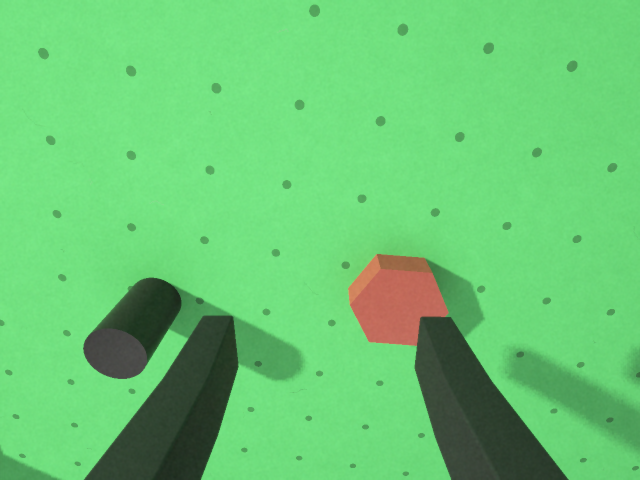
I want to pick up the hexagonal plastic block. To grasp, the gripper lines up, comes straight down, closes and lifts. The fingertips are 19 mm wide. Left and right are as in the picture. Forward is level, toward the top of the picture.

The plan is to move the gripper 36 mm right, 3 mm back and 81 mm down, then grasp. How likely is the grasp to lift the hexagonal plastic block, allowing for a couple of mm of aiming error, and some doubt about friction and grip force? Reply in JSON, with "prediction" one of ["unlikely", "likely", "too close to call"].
{"prediction": "unlikely"}

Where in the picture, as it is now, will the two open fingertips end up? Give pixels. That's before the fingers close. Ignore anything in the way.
[346, 241] and [456, 241]
